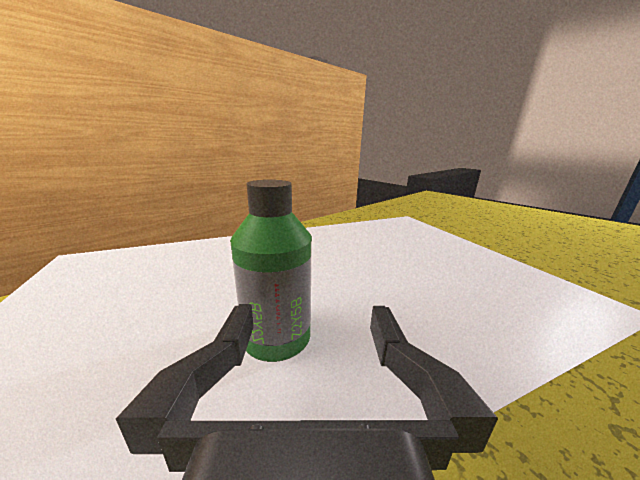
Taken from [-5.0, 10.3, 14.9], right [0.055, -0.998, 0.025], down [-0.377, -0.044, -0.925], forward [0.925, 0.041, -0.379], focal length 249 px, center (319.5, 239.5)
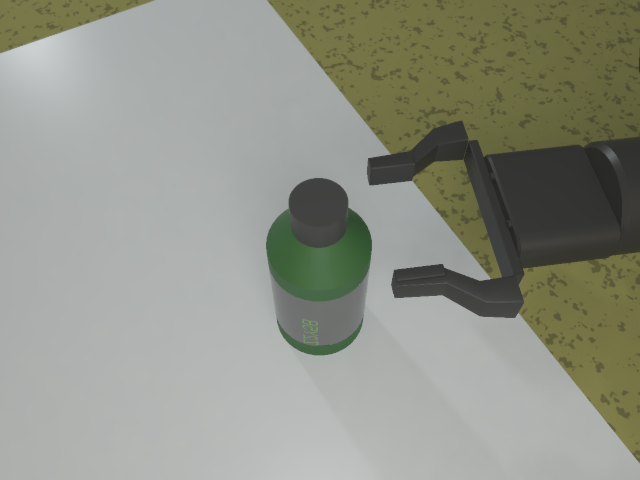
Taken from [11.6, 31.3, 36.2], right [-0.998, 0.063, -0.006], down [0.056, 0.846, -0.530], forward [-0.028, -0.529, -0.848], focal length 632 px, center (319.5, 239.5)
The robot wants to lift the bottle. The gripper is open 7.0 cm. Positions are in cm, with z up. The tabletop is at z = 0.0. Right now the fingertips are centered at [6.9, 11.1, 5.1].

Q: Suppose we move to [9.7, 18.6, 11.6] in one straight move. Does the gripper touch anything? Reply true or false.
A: true
